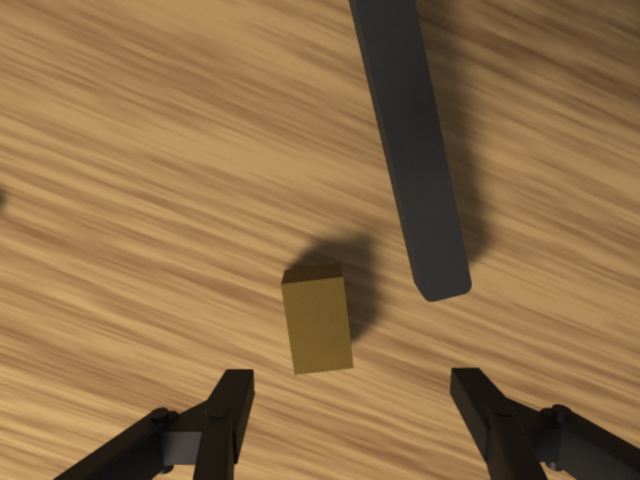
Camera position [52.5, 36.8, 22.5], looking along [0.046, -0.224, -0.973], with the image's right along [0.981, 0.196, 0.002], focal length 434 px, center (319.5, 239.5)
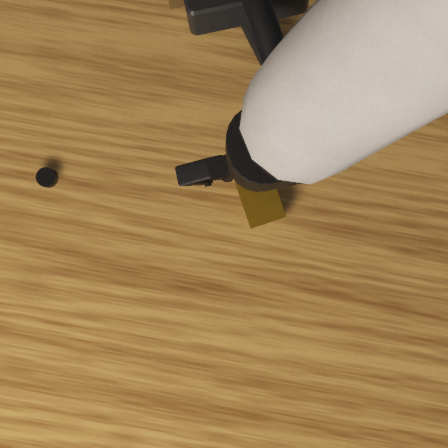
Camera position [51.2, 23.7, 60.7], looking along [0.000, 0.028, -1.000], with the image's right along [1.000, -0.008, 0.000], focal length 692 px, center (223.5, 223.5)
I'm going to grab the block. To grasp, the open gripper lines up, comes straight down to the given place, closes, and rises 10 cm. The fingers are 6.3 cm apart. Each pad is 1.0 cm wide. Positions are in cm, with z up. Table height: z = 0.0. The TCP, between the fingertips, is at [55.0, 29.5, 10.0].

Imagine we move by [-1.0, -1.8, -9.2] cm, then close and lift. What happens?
It's held firmly, and lifts cleanly.
